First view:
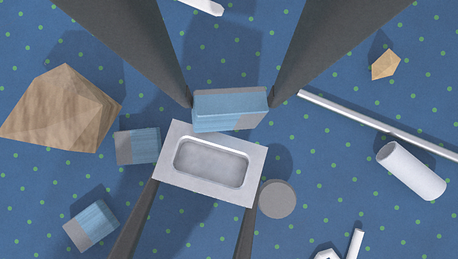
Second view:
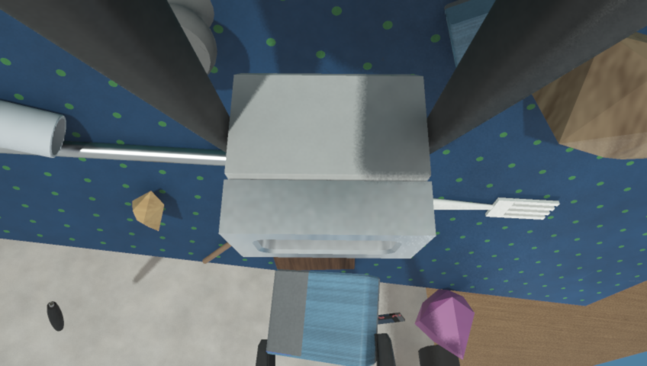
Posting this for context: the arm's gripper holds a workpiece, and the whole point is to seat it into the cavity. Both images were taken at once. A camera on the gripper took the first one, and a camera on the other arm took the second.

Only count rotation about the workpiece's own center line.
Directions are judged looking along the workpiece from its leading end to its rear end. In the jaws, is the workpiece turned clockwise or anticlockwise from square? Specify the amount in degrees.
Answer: 7.3° clockwise
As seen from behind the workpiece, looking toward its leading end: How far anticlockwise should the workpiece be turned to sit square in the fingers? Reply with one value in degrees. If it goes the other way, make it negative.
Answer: -7.3
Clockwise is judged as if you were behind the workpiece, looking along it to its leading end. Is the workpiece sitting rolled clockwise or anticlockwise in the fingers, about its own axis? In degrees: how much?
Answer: 7.3° anticlockwise
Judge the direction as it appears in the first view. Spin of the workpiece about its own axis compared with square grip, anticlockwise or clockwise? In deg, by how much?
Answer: 7.3° anticlockwise
